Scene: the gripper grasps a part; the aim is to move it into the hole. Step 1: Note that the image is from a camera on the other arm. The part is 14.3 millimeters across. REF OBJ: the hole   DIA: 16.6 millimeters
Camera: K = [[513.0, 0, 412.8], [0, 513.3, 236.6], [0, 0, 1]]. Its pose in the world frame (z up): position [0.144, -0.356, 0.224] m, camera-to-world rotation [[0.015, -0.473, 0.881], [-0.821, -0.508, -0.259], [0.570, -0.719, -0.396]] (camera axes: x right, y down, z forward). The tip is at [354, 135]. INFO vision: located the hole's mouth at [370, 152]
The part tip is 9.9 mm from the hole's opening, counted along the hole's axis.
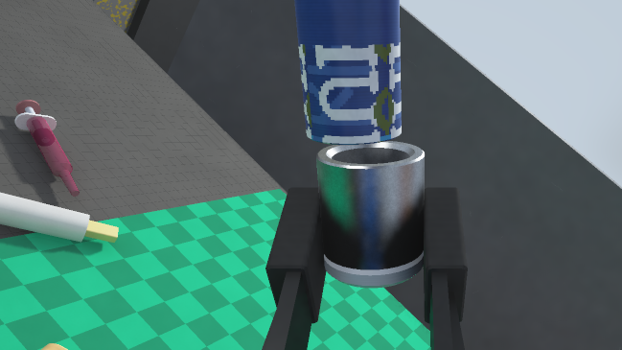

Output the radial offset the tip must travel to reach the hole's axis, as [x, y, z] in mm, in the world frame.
[28.9, -0.9, -2.2]
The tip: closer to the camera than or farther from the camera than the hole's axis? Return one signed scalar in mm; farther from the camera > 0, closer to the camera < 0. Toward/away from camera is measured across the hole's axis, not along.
-28.9
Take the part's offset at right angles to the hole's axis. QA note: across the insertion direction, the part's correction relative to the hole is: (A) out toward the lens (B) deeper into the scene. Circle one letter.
B
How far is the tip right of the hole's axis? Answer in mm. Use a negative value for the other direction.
-2.7
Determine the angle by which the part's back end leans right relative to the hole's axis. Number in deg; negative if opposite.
0
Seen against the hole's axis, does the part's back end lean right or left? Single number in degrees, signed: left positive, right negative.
0
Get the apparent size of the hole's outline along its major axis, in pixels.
79 px
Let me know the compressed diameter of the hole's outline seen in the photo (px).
19 px
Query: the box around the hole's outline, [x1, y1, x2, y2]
[331, 143, 409, 162]
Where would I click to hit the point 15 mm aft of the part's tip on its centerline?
[348, 28]
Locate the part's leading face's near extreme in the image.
[354, 146]
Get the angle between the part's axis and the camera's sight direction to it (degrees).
78 degrees
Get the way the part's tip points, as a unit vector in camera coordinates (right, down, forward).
[0.01, 0.92, 0.40]
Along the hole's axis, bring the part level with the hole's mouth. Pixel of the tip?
[357, 197]
